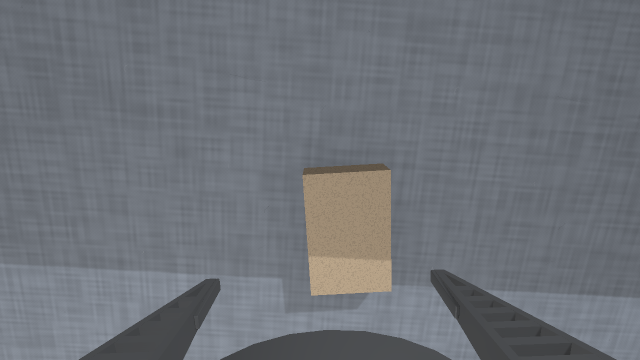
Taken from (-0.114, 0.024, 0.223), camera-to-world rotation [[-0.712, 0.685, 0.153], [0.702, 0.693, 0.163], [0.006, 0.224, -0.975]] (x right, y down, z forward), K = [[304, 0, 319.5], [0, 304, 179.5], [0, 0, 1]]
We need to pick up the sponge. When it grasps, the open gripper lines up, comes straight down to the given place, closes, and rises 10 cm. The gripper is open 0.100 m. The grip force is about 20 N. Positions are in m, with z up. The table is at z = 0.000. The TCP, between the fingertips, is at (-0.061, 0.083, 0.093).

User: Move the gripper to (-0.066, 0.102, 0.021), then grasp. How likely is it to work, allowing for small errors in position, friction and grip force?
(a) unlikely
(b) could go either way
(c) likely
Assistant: c

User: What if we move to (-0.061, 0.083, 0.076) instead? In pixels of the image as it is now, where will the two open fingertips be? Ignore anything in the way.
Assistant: (229, 266) and (418, 259)

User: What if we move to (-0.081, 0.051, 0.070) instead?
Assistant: (213, 197) and (404, 189)
